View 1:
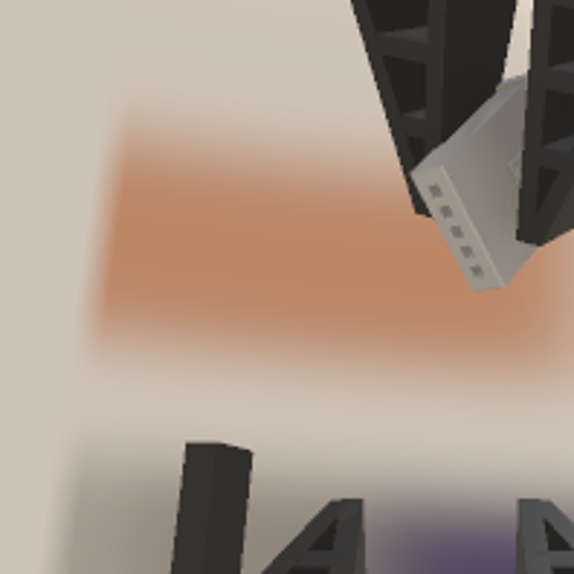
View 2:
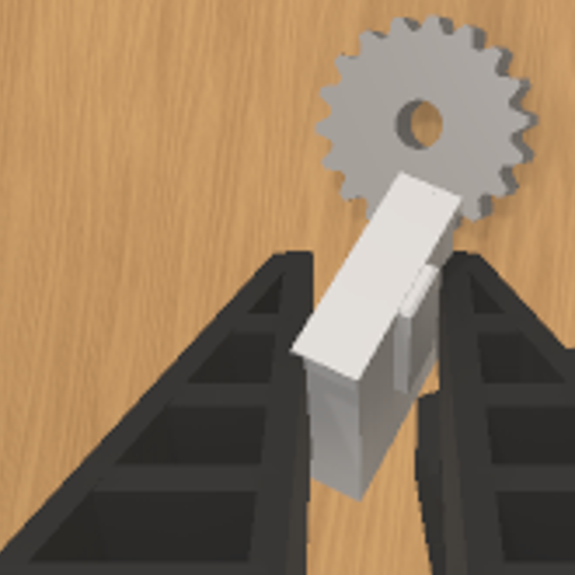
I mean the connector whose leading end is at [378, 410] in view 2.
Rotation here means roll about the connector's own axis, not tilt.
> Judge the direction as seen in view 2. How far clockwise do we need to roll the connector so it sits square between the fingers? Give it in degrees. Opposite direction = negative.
-27
